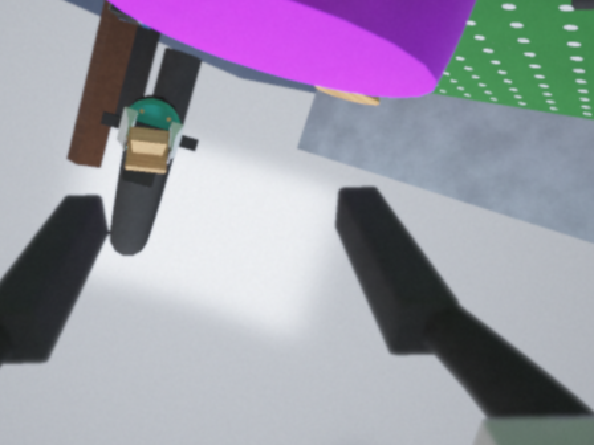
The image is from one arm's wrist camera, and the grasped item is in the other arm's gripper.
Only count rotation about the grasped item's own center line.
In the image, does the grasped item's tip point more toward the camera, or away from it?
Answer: Toward
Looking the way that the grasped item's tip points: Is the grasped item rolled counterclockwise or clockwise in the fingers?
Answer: Clockwise
